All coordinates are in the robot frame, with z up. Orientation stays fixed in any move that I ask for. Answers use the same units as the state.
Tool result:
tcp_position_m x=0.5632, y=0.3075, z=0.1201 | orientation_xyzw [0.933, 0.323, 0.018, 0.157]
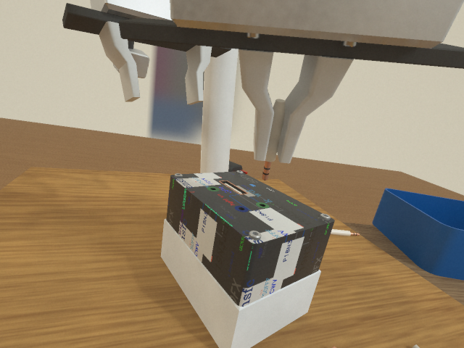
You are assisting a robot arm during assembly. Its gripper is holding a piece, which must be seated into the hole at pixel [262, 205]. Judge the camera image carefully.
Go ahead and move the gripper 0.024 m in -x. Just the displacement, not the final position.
x=-0.0240, y=0.0000, z=0.0000
